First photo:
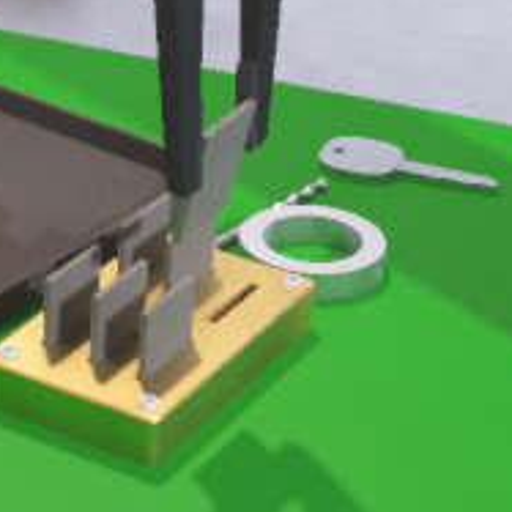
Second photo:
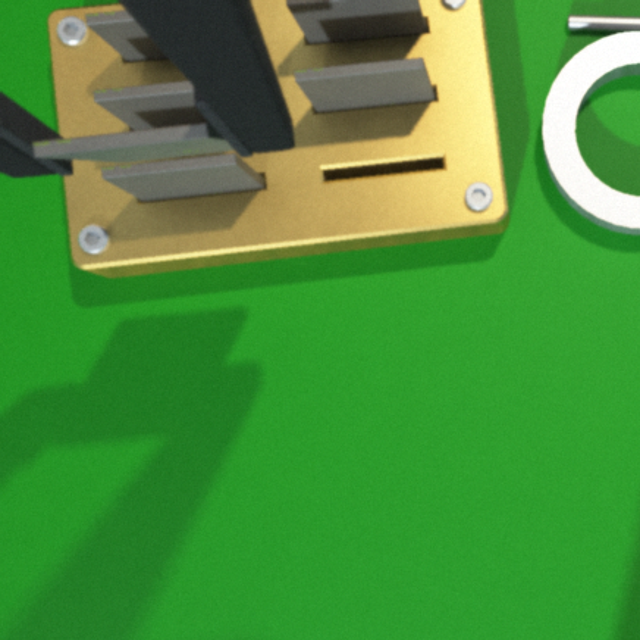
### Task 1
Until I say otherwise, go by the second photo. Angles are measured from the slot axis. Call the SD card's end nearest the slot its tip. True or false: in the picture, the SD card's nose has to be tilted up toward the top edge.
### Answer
False
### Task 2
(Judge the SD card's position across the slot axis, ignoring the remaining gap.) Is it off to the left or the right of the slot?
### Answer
left
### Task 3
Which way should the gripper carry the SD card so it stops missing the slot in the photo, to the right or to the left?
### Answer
It should carry it to the right.
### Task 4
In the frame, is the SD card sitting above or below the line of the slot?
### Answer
Below
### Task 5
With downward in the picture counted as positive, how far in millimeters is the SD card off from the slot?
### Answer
+5.5 mm
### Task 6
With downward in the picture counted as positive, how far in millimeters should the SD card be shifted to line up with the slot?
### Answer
-5.5 mm
